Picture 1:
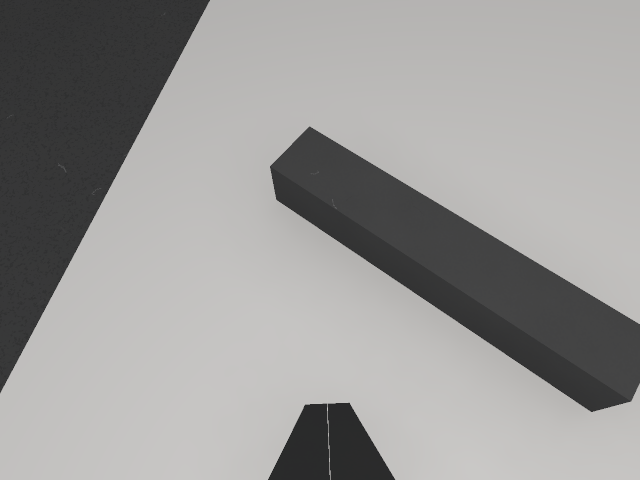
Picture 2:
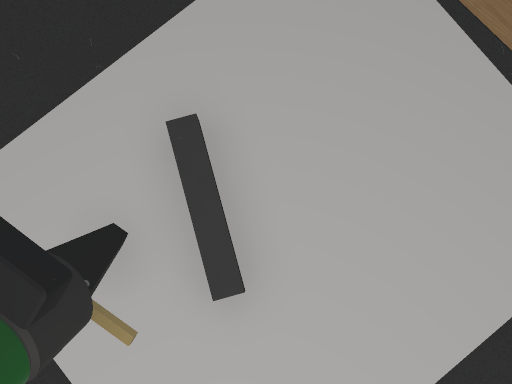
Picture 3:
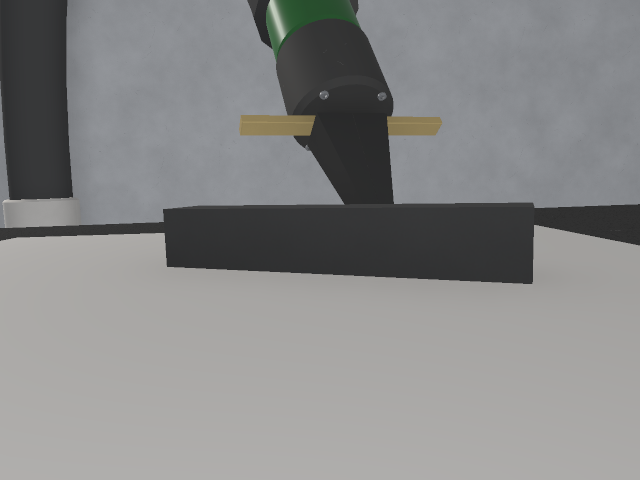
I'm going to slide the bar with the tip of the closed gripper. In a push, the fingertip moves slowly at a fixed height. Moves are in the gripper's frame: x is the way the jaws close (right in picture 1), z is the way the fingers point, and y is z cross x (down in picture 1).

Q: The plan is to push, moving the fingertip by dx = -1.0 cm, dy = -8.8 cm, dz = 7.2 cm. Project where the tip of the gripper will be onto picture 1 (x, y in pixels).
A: [292, 138]

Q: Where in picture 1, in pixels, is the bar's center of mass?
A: [439, 257]

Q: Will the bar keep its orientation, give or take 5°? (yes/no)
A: no

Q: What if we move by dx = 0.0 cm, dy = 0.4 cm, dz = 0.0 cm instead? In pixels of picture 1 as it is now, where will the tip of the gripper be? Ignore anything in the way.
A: [328, 433]

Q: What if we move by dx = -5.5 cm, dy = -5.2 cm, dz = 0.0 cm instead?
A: [134, 268]
